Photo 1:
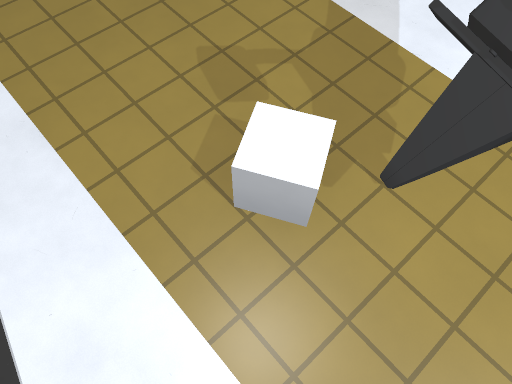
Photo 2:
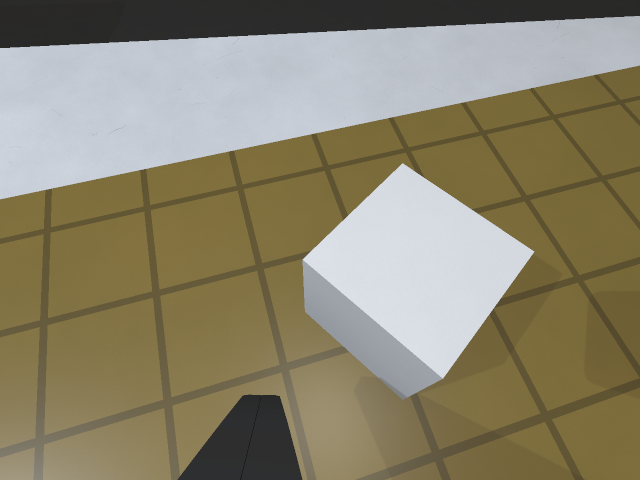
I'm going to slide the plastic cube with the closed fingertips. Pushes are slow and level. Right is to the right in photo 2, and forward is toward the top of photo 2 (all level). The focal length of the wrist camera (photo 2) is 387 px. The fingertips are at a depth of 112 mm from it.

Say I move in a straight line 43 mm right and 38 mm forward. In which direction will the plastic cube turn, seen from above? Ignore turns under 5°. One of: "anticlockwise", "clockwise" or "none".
none

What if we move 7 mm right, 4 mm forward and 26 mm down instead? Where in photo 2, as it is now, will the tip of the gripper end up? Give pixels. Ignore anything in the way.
[290, 396]

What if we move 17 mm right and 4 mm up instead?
[322, 400]
